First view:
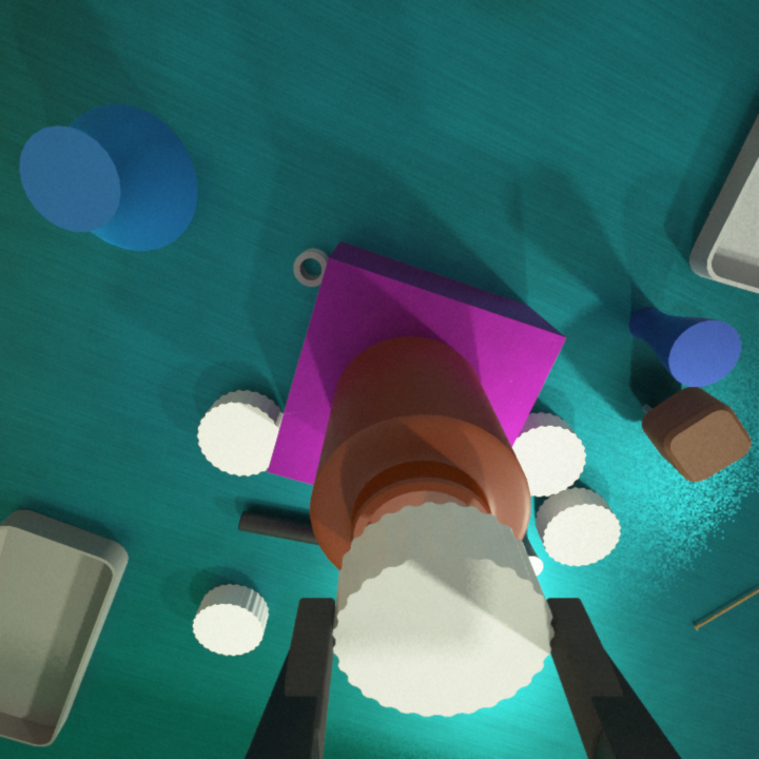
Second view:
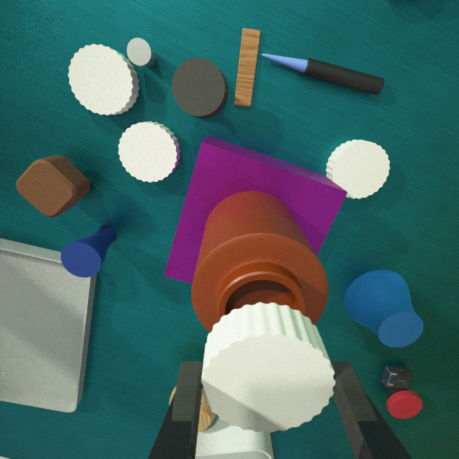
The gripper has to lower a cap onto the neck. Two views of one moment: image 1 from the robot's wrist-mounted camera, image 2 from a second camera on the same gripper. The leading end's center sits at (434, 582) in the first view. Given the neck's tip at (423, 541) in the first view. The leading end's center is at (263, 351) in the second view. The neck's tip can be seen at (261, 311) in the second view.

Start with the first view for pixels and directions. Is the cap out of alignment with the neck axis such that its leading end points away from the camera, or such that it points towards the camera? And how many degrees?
0°
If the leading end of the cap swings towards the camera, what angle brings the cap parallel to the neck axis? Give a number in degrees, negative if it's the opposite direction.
0
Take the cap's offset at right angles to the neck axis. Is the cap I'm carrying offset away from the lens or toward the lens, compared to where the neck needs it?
It's offset toward the lens.
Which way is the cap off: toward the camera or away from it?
Toward the camera, 4.6 mm.
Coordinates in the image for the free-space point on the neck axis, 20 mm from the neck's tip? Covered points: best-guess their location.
(428, 588)
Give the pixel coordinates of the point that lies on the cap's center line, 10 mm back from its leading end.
(438, 610)
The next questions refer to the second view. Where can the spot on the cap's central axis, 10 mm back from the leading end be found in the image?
(265, 368)
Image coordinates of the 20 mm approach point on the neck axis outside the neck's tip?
(266, 338)
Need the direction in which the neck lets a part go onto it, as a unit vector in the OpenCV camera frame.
[0.00, -0.37, 0.93]
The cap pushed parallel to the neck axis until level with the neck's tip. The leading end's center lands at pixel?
(259, 319)
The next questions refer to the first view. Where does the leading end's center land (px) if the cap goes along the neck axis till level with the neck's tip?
(427, 529)
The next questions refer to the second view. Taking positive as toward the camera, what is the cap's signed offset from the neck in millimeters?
-4.6 mm
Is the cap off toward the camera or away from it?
away
